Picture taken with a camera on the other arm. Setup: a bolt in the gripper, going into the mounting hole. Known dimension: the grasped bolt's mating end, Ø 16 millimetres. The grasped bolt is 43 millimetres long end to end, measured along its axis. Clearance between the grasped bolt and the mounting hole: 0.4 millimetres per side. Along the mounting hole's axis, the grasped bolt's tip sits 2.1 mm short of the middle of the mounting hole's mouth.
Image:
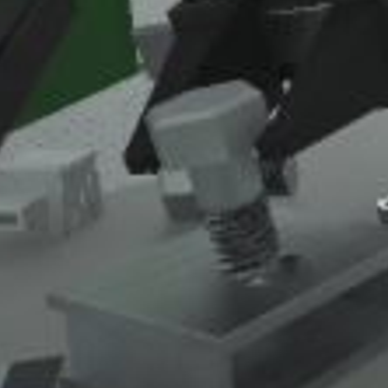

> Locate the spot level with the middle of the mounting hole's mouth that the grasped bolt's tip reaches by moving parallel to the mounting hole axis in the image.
(253, 272)
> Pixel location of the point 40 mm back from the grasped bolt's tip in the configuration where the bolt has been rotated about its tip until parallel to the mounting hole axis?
(235, 105)
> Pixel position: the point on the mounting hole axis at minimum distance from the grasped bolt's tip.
(273, 261)
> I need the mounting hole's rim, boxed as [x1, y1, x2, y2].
[239, 256, 308, 283]
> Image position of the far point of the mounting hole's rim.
(272, 257)
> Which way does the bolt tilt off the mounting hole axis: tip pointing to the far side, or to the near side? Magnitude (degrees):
far side, 1°
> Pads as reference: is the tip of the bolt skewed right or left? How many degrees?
right, 1°
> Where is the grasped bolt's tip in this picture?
(252, 264)
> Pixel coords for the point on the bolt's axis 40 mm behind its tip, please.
(205, 111)
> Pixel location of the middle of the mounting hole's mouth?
(274, 269)
